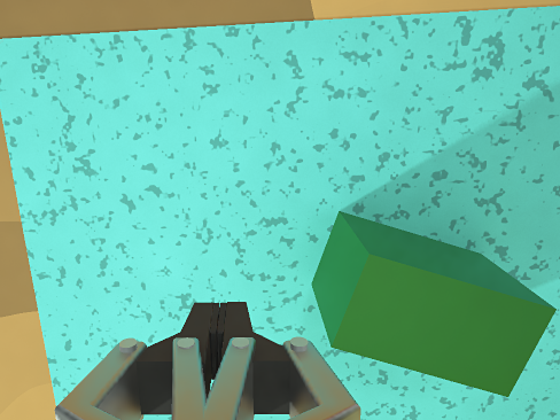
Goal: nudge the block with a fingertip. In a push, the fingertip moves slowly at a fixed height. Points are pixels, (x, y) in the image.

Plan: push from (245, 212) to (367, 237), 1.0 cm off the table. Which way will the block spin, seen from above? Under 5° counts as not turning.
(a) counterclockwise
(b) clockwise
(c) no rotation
b
